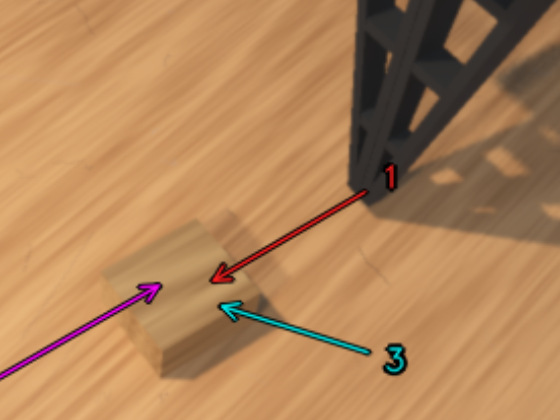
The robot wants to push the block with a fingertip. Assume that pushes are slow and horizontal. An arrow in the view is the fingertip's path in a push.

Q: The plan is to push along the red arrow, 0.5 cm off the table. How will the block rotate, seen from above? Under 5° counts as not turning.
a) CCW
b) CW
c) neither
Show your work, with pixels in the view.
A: The push goes from (365, 192) to (213, 280).
In the view, it goes mostly left.
The center of mass is at (178, 297).
The push's line passes through the center of mass.
Pushing left, through the center of mass, slides it with almost no turn.
Answer: c
